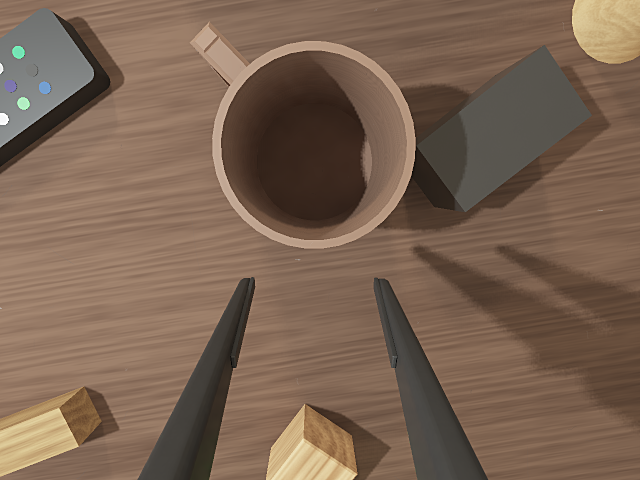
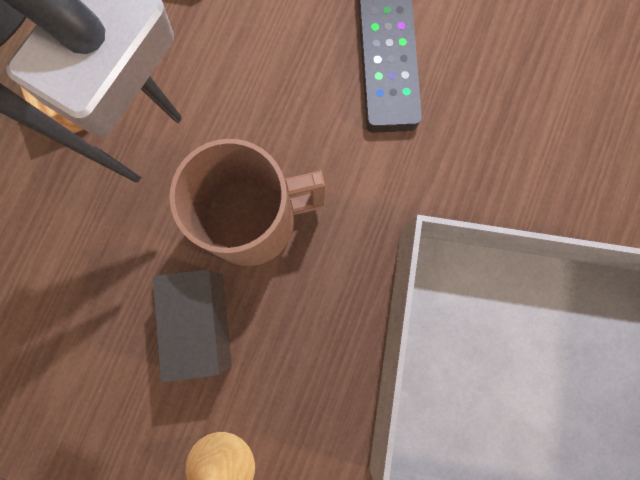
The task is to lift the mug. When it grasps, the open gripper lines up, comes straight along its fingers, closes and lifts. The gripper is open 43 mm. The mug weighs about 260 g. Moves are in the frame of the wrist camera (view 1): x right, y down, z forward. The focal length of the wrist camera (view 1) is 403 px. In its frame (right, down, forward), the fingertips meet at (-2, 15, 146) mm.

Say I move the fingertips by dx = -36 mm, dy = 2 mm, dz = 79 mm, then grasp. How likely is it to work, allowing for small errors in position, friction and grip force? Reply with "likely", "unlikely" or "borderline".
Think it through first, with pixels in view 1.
Open fingertips: (214, 271) and (291, 271)
Their height above the table: 47 mm
Way in: clear.
Between the pads: nothing. They close 24 mm to the side of it.
Answer: unlikely

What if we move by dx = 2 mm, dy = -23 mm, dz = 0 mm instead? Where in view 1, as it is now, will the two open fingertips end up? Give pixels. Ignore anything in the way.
(261, 219) and (379, 220)

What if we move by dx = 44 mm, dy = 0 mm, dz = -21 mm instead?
(387, 289) and (525, 289)

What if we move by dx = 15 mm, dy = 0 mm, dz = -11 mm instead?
(293, 285) and (421, 285)

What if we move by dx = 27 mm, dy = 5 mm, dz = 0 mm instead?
(330, 297) and (448, 297)

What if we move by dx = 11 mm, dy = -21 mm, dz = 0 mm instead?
(285, 225) and (404, 225)

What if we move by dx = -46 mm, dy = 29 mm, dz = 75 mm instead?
(192, 321) and (271, 321)

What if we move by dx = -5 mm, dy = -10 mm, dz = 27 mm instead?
(253, 252) and (353, 252)

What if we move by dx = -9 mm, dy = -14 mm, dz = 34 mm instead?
(247, 241) and (343, 242)
